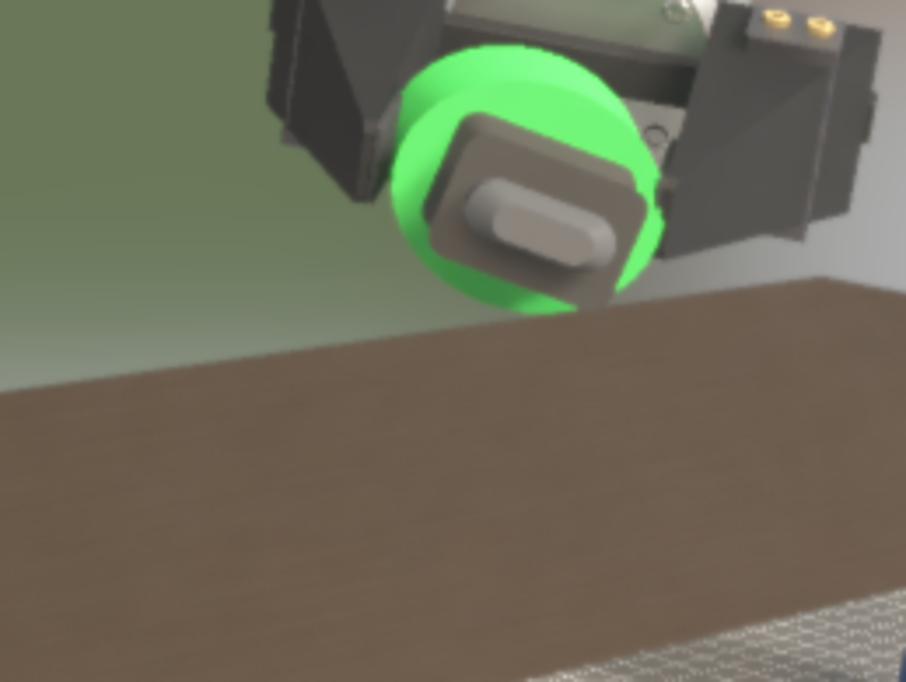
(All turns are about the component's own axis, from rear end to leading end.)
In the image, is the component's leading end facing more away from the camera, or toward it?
toward

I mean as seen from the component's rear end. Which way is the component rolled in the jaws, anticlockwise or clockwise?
anticlockwise

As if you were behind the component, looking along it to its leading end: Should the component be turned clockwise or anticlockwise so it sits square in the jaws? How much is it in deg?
clockwise, 14 degrees
